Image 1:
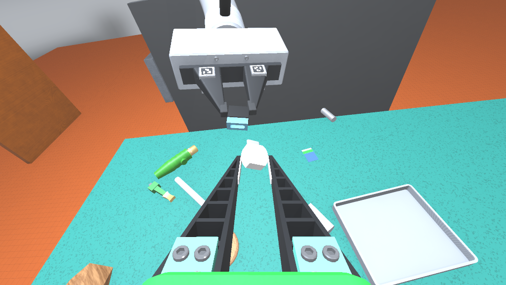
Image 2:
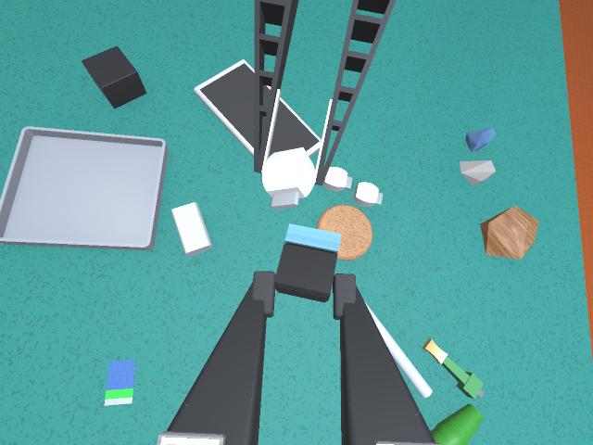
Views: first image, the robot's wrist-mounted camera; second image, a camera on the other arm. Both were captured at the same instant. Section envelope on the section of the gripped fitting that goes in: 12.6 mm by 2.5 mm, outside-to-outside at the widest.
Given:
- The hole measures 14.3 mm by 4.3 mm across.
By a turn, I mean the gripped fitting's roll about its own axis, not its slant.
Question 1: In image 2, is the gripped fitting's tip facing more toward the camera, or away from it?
toward
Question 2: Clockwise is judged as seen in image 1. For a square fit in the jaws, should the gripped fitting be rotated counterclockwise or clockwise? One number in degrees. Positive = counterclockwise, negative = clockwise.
27
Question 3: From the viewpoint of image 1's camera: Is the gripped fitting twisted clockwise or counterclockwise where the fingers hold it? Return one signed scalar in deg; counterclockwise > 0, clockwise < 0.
-27
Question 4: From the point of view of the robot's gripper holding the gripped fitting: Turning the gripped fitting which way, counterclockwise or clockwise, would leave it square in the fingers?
counterclockwise
